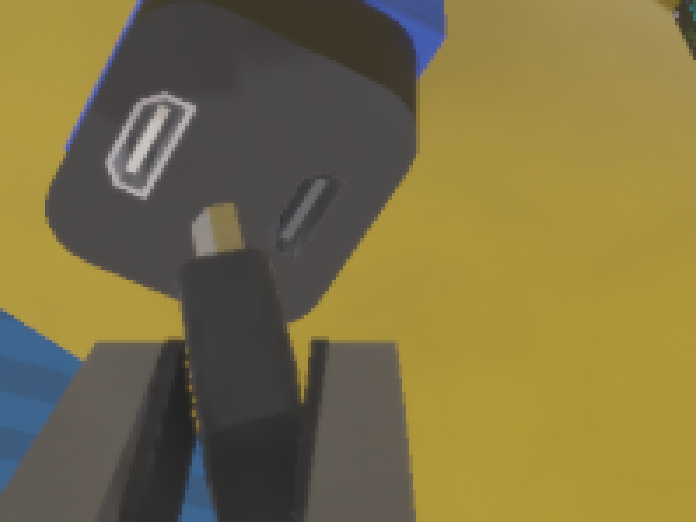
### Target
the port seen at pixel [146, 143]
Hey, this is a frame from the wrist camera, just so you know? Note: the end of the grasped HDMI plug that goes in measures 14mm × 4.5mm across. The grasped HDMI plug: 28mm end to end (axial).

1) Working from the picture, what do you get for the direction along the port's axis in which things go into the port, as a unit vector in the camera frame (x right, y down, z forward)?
[0.00, -0.47, 0.88]
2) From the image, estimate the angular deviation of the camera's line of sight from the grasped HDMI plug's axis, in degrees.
44
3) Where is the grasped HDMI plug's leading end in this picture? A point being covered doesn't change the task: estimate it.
[217, 254]
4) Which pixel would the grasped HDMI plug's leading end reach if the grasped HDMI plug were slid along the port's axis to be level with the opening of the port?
[248, 125]
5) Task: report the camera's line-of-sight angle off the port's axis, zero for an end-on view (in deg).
35
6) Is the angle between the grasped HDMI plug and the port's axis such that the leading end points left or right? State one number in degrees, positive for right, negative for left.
-17
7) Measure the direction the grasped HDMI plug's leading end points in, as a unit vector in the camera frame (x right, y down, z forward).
[-0.28, -0.53, 0.80]
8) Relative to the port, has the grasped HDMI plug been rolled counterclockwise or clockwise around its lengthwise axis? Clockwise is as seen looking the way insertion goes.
counterclockwise
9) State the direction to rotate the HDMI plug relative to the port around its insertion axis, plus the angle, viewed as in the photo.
clockwise, 29°
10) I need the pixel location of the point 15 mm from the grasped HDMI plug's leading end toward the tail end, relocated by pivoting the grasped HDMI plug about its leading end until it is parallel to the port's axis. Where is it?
[192, 355]
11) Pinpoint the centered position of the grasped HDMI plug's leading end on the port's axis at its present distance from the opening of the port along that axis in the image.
[95, 274]
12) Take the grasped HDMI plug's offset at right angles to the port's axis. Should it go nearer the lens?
No
